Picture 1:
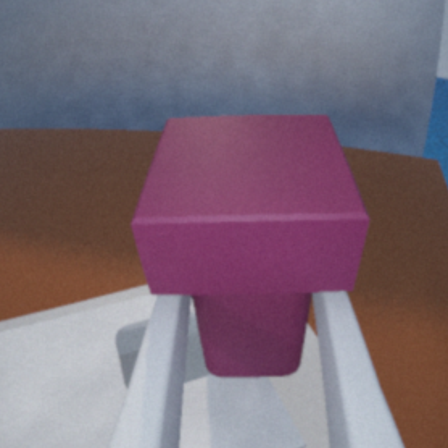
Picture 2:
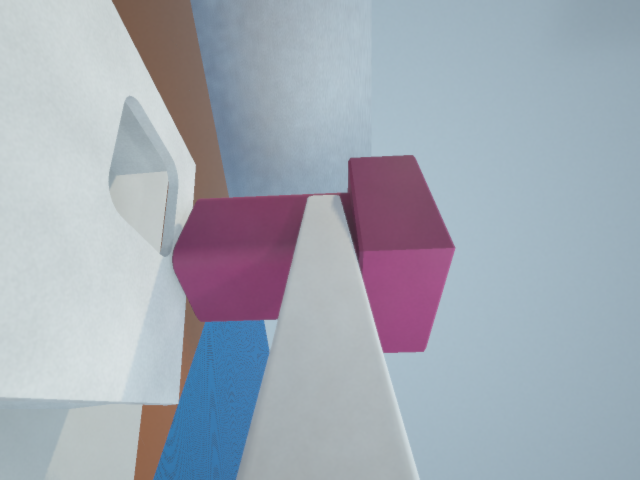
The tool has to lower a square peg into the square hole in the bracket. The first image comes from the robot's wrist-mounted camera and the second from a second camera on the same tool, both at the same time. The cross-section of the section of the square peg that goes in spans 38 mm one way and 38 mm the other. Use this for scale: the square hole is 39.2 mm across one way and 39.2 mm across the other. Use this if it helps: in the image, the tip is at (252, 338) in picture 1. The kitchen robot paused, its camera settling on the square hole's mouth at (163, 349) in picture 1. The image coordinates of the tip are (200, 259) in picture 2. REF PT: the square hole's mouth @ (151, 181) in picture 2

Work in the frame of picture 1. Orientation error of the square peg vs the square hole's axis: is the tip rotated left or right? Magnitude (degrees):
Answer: right, 1.4°

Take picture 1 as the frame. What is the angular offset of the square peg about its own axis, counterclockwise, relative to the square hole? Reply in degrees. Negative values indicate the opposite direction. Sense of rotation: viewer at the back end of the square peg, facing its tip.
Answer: -22.0

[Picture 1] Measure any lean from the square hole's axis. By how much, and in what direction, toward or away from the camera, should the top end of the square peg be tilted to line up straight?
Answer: 5.5° away from the camera

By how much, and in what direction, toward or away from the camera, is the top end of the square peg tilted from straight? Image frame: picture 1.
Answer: 5.5° toward the camera
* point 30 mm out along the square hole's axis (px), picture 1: (150, 299)
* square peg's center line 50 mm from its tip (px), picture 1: (250, 250)
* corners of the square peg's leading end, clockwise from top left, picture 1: (211, 304), (292, 302), (300, 374), (206, 376)
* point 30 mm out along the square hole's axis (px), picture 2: (249, 173)
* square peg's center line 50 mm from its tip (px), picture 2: (328, 254)
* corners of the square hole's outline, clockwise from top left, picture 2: (128, 83), (180, 171), (170, 264), (103, 199)
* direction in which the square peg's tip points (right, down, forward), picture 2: [-1.00, 0.04, 0.03]
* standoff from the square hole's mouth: 4 mm
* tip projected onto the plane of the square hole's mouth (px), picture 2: (189, 260)
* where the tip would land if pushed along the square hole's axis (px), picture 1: (252, 344)
